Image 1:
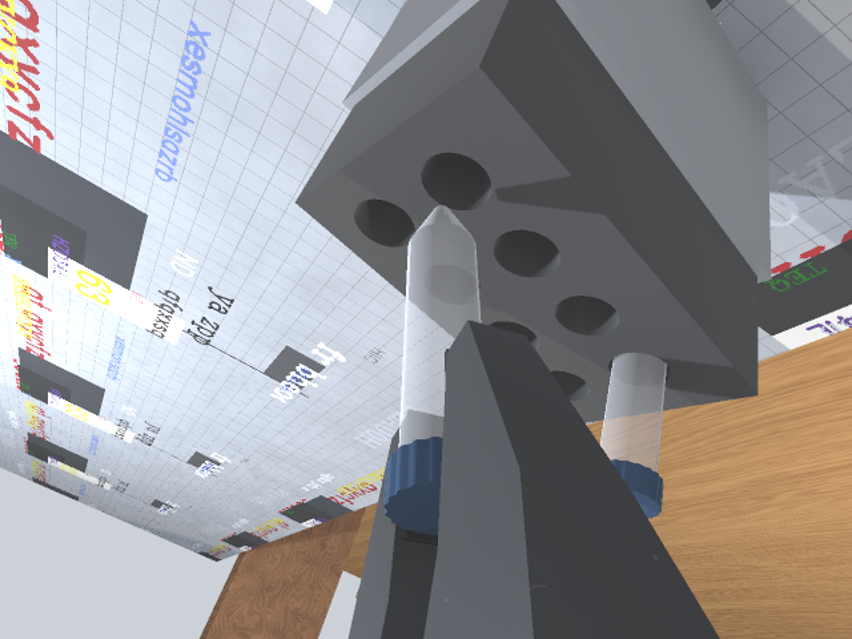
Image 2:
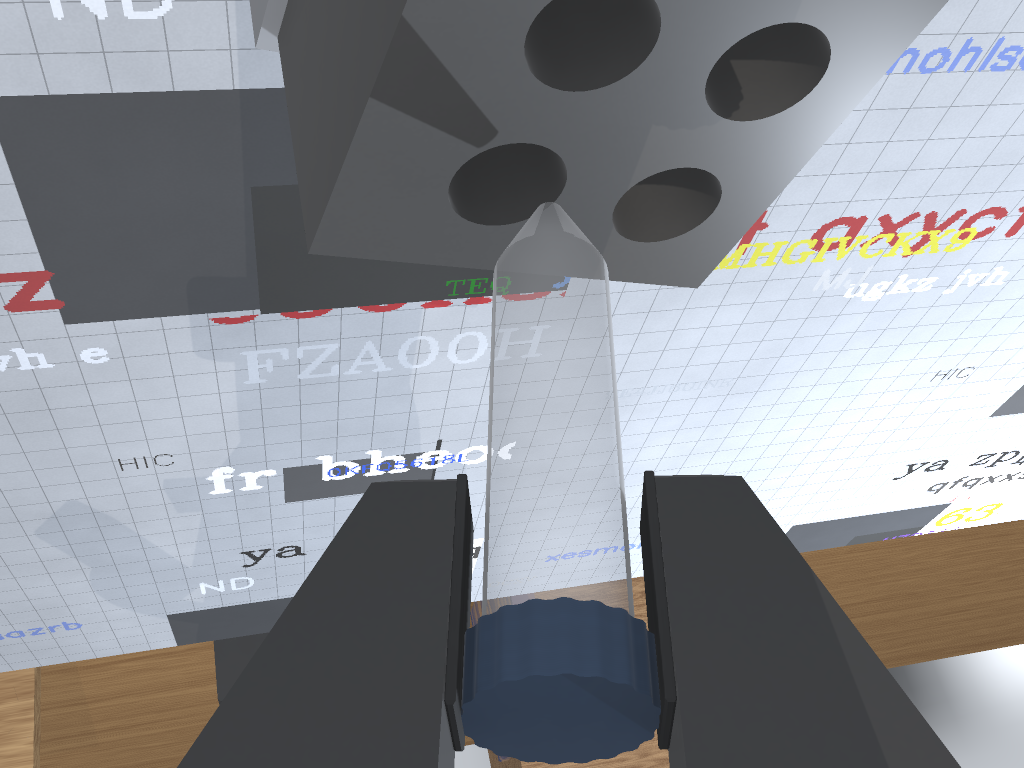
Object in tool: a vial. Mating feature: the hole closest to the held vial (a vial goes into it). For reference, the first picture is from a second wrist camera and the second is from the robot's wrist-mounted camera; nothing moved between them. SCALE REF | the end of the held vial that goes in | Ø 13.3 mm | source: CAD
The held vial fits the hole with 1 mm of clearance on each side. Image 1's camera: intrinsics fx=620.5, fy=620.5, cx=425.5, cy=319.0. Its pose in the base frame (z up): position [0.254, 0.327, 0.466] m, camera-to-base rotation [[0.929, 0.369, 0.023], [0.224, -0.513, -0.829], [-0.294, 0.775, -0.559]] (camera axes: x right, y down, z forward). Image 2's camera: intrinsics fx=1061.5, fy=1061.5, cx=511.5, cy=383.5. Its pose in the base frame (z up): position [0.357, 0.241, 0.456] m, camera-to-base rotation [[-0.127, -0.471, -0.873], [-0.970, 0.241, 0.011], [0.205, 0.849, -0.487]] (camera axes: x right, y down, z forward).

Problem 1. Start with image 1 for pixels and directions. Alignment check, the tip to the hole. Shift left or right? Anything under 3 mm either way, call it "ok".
ok

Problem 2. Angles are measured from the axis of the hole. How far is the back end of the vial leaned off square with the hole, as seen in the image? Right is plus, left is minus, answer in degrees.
14°

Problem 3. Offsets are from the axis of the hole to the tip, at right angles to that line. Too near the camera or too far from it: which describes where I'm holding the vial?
Too far from it.

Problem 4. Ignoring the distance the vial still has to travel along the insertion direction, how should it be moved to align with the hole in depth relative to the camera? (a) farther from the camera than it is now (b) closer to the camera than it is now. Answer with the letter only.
b

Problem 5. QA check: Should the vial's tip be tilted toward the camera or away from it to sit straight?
The tip should be tilted 11° toward the camera.
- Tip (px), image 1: x=441, y=211
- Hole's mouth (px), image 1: x=455, y=182
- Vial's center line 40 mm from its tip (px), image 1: x=443, y=362
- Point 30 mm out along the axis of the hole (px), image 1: x=411, y=291
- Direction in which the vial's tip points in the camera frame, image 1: [0.01, -0.74, 0.68]
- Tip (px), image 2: x=549, y=212
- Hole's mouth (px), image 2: x=508, y=186
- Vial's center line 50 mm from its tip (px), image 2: x=556, y=557
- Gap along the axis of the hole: 5.2 mm
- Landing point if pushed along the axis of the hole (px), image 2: x=540, y=180
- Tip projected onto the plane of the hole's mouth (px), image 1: x=448, y=195

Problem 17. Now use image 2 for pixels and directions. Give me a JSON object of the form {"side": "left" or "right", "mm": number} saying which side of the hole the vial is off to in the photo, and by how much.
{"side": "right", "mm": 4.1}
